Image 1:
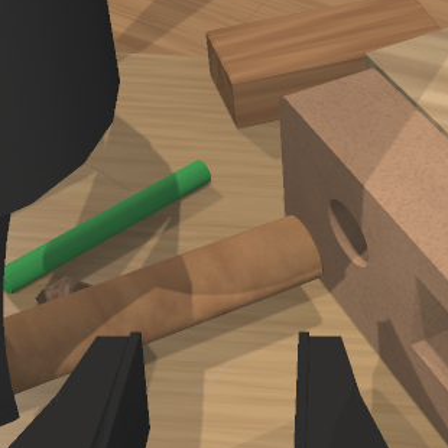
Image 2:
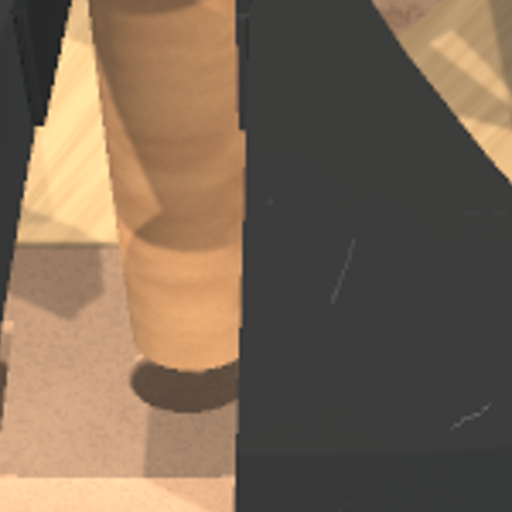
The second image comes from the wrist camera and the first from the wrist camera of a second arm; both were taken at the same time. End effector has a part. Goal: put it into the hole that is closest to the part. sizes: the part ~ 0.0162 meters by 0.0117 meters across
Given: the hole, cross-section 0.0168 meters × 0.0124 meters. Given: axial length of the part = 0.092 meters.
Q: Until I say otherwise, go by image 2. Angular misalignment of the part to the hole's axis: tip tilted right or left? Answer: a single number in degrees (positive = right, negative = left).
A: 0
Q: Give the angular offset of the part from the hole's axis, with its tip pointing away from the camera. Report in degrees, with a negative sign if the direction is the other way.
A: 0
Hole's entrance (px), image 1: (348, 233)
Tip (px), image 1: (306, 245)
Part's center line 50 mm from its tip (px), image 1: (76, 330)
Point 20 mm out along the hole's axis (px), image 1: (262, 264)
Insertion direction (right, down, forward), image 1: [0.88, -0.35, 0.32]
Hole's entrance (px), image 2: (189, 374)
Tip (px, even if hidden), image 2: (192, 337)
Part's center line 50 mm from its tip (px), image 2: (171, 71)
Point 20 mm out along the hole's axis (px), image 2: (181, 292)
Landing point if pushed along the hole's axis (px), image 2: (195, 374)
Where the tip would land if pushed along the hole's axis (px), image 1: (346, 230)
